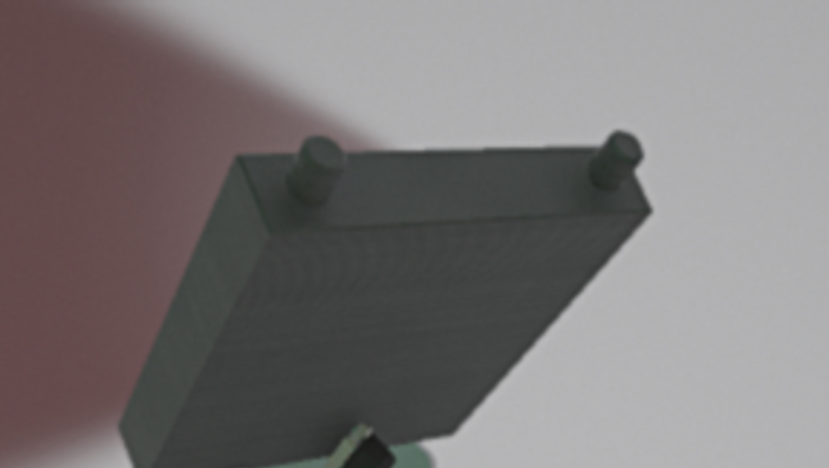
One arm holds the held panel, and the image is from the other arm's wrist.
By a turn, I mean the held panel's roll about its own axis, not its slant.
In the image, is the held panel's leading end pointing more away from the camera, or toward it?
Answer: Toward
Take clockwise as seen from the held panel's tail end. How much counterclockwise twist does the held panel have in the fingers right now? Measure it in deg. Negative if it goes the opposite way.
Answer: 29
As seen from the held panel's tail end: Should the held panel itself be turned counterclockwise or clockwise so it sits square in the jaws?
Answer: Clockwise
